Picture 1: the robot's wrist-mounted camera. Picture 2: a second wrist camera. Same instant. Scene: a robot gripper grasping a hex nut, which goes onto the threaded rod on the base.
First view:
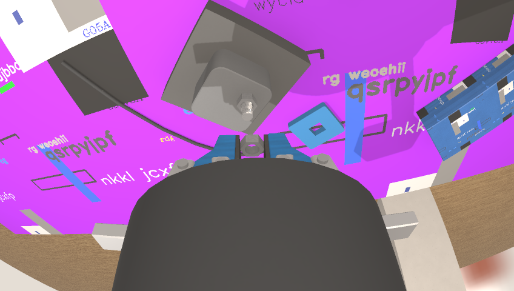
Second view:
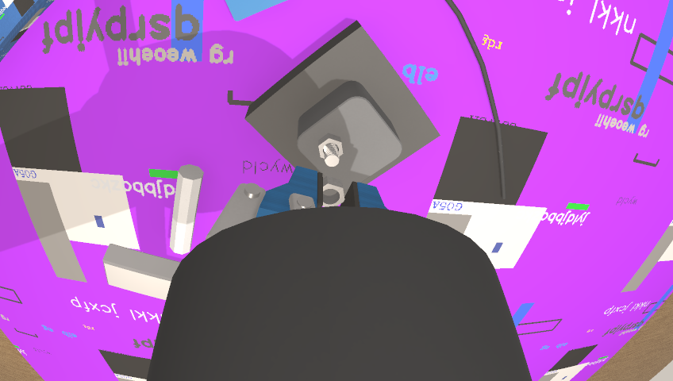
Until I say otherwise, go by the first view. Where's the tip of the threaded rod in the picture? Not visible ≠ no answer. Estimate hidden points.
[247, 116]
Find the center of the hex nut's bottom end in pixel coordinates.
[251, 141]
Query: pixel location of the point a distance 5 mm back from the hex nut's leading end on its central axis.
[252, 149]
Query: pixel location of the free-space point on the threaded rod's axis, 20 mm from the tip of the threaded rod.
[247, 145]
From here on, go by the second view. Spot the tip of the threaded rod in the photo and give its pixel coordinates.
[332, 160]
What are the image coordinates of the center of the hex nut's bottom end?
[329, 188]
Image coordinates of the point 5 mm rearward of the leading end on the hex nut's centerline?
[330, 196]
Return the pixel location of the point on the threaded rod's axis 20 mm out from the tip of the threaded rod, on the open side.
[335, 190]
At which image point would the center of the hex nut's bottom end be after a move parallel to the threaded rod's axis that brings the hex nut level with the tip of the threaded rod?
[326, 161]
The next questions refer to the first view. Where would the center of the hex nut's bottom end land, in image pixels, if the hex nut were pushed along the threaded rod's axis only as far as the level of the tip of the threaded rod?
[250, 115]
